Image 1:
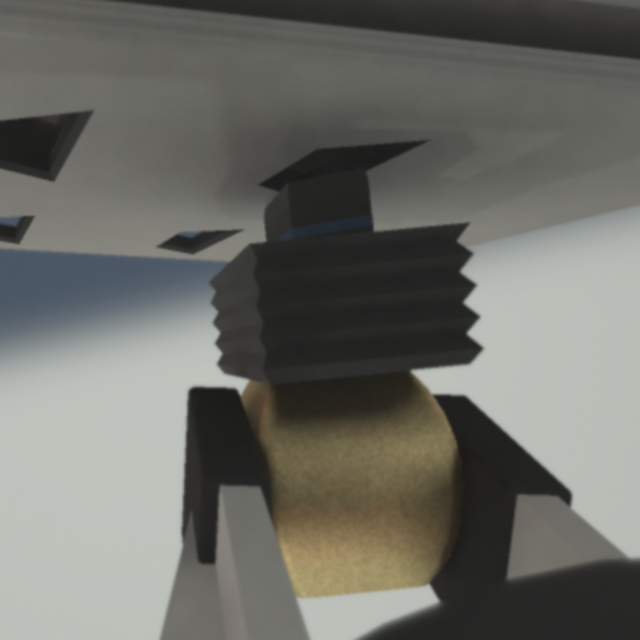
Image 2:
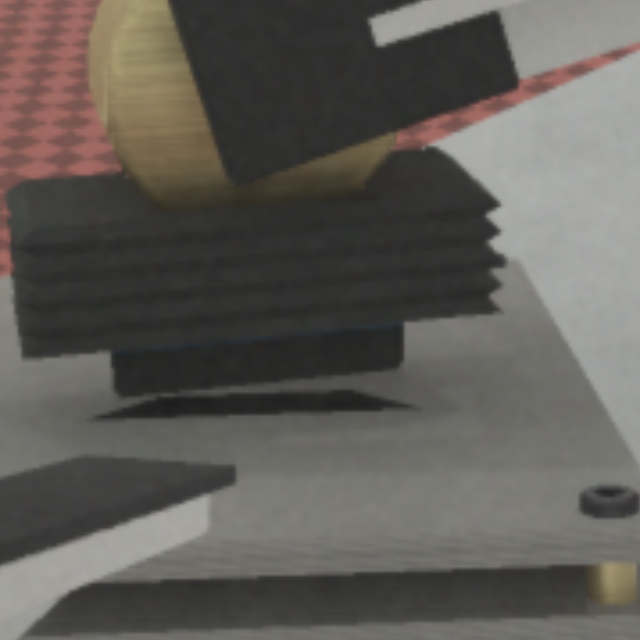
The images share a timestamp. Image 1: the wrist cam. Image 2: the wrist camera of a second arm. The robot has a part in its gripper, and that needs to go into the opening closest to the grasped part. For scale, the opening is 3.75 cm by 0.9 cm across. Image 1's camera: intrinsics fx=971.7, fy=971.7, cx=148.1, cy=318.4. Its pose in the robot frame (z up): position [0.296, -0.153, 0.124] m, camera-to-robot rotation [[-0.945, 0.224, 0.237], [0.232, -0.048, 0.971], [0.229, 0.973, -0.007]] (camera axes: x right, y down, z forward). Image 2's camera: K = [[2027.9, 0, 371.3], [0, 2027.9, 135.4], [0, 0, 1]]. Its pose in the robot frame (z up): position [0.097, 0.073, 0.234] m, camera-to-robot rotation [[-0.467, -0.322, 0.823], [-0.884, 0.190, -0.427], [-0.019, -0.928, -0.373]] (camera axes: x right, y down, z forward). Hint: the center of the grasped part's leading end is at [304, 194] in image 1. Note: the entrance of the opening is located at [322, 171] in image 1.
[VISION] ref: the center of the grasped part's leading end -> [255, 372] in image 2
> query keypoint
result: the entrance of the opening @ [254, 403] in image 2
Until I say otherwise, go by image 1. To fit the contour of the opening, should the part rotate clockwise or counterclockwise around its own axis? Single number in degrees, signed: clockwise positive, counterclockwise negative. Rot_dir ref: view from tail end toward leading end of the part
10.8

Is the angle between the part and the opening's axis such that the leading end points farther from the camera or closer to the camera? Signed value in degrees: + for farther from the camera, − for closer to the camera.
-2.8
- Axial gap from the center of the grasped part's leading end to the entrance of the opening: 3.4 mm
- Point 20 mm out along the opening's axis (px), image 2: [249, 245]
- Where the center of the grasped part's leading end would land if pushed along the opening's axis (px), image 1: [305, 169]
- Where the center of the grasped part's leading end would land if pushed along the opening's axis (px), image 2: [256, 398]
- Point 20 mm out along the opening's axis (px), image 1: [319, 315]

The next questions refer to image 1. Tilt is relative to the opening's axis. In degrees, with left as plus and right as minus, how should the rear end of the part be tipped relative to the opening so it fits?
+7.1°
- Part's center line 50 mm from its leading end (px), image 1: [342, 557]
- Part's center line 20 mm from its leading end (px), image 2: [249, 219]

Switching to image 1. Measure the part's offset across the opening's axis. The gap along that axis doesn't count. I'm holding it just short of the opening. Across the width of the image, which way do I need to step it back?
To the right.

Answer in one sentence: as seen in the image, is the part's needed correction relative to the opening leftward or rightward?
Its needed correction is rightward.
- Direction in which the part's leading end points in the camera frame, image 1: [-0.10, -0.99, 0.03]

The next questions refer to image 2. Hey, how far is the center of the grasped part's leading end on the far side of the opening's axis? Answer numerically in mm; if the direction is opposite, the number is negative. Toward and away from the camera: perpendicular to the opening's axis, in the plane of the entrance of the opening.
2.6

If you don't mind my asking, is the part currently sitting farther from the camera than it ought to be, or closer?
farther
